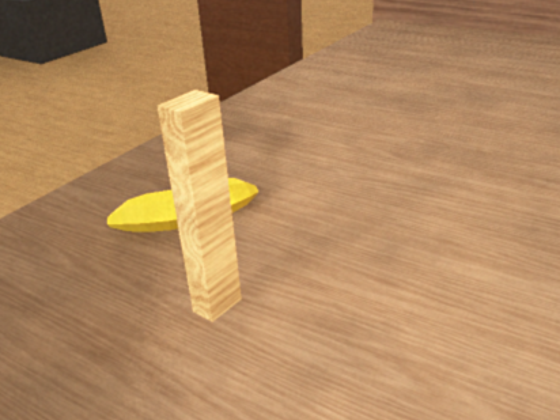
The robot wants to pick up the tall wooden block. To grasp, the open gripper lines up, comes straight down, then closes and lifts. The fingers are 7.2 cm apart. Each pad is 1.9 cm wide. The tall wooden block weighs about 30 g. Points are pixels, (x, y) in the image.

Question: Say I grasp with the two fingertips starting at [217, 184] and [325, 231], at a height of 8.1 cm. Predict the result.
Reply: A finger hits the tall wooden block on the way in.
